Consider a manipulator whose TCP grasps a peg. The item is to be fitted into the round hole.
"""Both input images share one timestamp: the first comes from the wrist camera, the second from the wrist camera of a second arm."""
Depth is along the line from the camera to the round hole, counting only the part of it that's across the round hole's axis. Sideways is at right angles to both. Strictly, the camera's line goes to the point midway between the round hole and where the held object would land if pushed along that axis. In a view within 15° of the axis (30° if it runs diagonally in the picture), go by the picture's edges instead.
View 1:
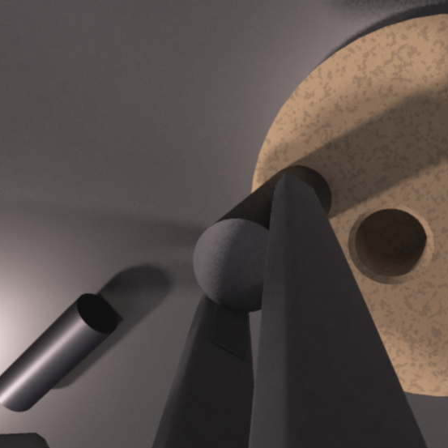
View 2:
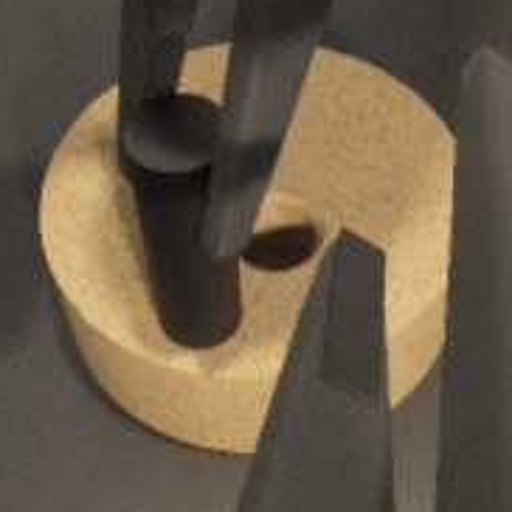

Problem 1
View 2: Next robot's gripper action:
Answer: Shift the peg 21.6 mm right and 24.8 mm away from the camera. Then guide it straight in.
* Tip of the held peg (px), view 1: (298, 198)
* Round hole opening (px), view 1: (390, 244)
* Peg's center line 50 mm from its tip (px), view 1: (259, 243)
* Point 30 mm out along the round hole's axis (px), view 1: (385, 275)
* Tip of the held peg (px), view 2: (200, 313)
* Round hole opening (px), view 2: (275, 231)
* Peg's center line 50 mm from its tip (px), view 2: (183, 185)
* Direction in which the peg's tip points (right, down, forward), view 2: [-0.09, 0.64, 0.76]
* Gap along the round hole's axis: 1.7 mm
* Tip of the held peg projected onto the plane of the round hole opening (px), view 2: (200, 316)
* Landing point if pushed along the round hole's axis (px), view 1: (299, 197)
